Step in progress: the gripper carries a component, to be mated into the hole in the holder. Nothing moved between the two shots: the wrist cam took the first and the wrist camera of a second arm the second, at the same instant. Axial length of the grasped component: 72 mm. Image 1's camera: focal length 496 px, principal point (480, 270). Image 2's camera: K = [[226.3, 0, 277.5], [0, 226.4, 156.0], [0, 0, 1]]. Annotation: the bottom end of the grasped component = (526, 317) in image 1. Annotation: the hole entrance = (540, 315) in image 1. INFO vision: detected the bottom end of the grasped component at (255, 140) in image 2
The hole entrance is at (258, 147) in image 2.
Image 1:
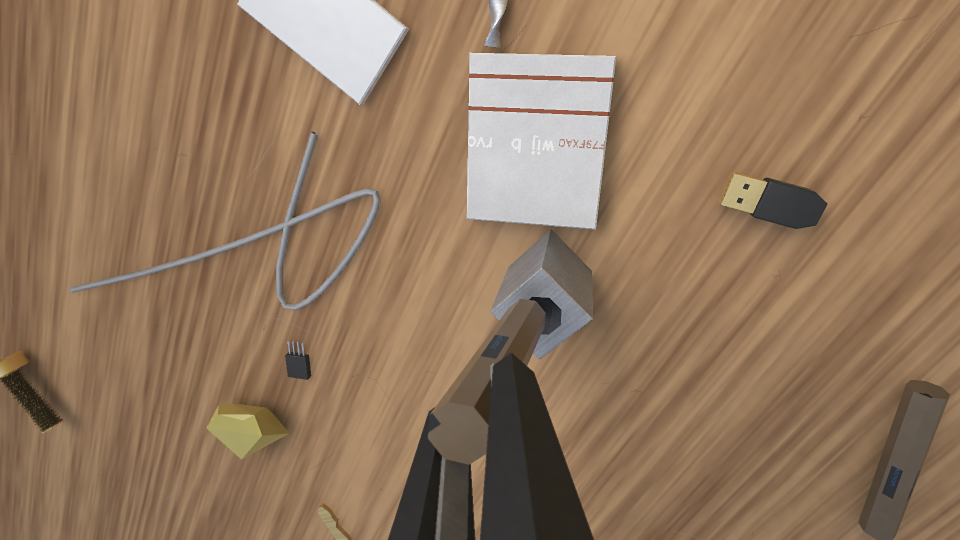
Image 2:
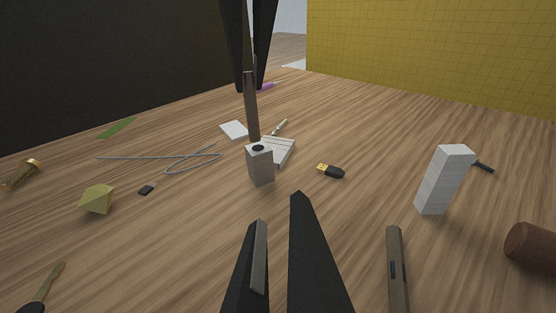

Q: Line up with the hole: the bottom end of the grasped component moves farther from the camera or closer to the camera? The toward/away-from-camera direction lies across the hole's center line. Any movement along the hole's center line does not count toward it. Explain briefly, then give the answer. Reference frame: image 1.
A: Image 1: tip at (526, 317), hole at (540, 315)
Image 2: tip at (255, 140), hole at (258, 147)
Let g be the gap along the axis, d the offset away from image 1's camera, and s the offset to the right in image 1
s ≈ -4.4 mm
In image 1 it looks 1.4 mm out along the axis: 0.45 g + 0.89 d + 0.03 s = 1.4
In image 2 it looks 8.7 mm out along the axis: 0.84 g - 0.44 d - 0.33 s = 8.7
Solving: g = 7.5 mm, d = -2.1 mm
Final answer: Farther
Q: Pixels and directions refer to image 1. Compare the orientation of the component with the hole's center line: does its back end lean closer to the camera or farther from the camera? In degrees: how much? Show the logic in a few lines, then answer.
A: If it were straight, the component would be seen about 27° from end-on
It's seen about 20° from end-on
Its back end leans 27 - 20 = 7° closer to the camera, so its tip points farther from the camera
Final answer: 7° closer
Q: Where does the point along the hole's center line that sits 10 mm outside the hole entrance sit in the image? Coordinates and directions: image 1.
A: (537, 329)
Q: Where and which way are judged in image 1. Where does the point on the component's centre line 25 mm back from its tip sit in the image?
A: (510, 344)
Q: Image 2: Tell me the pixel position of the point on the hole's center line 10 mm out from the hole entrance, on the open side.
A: (257, 140)
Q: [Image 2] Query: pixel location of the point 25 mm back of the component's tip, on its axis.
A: (252, 118)
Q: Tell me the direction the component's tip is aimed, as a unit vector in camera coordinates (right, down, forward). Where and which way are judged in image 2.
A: [0.07, 0.89, 0.45]
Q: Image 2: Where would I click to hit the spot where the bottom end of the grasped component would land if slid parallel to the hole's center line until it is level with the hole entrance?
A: (255, 146)
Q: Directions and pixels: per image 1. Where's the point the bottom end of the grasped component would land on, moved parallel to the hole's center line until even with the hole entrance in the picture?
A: (529, 307)
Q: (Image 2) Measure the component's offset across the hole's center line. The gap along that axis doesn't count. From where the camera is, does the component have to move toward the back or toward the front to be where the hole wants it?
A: front
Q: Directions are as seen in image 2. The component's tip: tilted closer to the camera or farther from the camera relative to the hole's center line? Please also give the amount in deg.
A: 9° closer
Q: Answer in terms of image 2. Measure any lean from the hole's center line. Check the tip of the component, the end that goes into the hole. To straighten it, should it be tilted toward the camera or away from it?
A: Away from it
